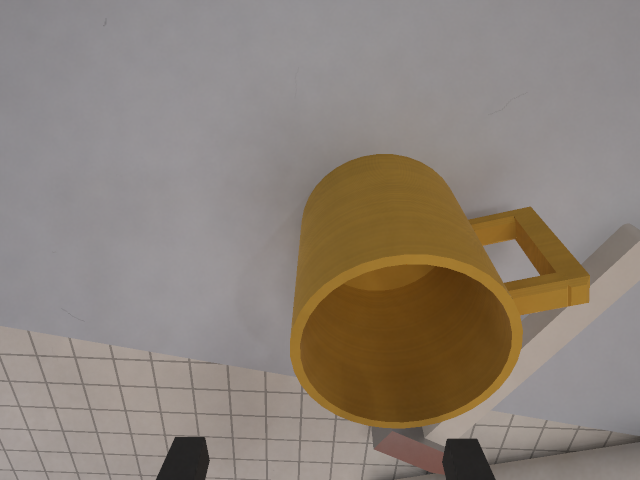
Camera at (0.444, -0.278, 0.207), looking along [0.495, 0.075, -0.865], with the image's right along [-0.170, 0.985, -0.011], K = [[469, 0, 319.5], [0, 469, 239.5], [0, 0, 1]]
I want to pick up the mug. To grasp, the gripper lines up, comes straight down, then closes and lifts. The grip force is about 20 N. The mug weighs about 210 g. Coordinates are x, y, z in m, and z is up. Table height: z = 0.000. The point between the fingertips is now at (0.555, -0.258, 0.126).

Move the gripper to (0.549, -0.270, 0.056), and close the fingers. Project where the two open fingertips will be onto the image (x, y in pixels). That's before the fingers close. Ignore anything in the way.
(215, 277) and (379, 278)

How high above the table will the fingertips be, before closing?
0.056 m

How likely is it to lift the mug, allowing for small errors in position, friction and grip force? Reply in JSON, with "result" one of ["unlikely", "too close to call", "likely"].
{"result": "likely"}

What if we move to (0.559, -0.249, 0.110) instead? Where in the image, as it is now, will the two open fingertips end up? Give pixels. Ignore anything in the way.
(246, 414) and (456, 415)
